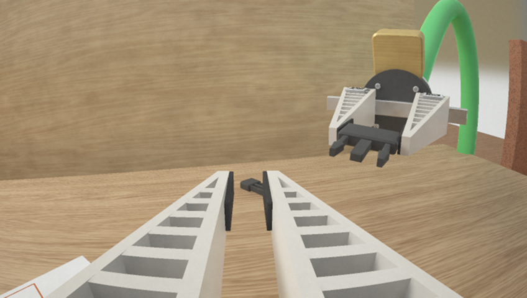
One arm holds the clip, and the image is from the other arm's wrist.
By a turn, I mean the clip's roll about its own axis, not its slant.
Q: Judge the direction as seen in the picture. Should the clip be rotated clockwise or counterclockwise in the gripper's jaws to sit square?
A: Counterclockwise
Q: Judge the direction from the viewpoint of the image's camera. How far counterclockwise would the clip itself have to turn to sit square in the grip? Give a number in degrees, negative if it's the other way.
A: +4
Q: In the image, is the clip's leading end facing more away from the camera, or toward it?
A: Toward
